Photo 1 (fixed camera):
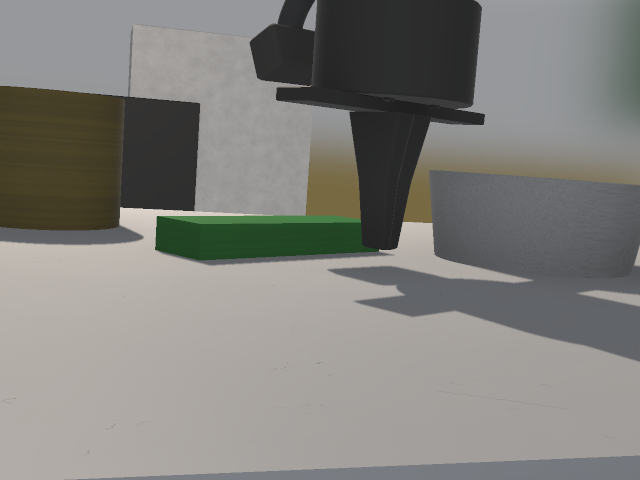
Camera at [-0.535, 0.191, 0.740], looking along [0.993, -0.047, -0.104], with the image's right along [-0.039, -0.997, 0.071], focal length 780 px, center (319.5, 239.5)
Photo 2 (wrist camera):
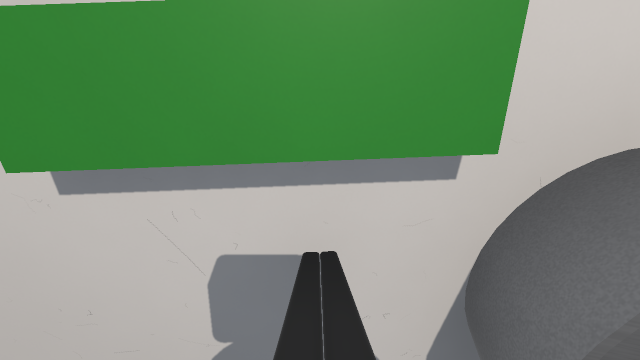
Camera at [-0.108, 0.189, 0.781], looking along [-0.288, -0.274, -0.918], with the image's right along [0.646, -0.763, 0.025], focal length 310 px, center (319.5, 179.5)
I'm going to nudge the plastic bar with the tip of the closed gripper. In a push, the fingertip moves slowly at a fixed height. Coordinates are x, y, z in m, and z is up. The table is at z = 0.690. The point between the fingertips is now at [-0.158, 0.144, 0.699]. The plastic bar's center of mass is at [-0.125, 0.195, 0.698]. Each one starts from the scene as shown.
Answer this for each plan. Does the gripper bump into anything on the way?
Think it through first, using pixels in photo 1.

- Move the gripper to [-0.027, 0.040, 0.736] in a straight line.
Path of the gripper's tip: [379, 248] to [517, 179]
Height above the table: 0.009 m to 0.046 m
After 0.043 m, a finger hits the pan at [449, 171].
Answer: Yes

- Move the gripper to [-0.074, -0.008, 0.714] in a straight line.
Path of the gripper's tip: [379, 248] to [614, 223]
Height above the table: 0.009 m to 0.024 m
After 0.040 m, a finger hits the pan at [473, 173].
Answer: Yes
